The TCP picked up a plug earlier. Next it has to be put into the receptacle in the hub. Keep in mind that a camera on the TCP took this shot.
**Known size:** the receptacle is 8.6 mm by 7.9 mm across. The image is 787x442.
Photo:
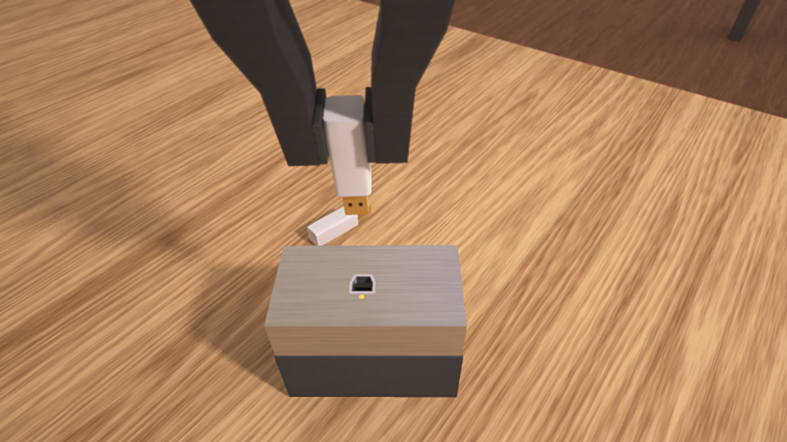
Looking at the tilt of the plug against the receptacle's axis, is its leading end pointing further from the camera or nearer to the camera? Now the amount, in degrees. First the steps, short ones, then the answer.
If it were straight, the plug would be seen about 47° from end-on
It's seen about 41° from end-on
Its tail end leans 47 - 41 = 6° nearer to the camera, so its leading end points further from the camera
=> 6° further

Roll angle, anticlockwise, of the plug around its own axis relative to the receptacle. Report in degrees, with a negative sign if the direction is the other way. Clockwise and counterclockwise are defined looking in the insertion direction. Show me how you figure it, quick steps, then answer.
Across its leading end, its midline runs from [345, 207] to [368, 206]
Matched to the receptacle, that would run from [345, 207] to [368, 207]
So it's rolled about 2° anticlockwise
=> 2

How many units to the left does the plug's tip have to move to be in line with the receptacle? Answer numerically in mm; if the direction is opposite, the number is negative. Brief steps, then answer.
Leading end at [357, 207], receptacle at [362, 283]
Gap along the axis ≈ 43.6 mm
Pushed straight in, it lands at [365, 284]
Its miss has a component of 2.3 px to the right
Scale that way ≈ 2.43 px/mm
Offset = 2.3 / 2.43 = 0.9 mm
=> 0.9

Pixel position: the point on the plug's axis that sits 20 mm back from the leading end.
[351, 166]

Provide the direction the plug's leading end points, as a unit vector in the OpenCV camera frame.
[0.03, 0.62, 0.78]

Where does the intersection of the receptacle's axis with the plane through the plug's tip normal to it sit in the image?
[354, 206]
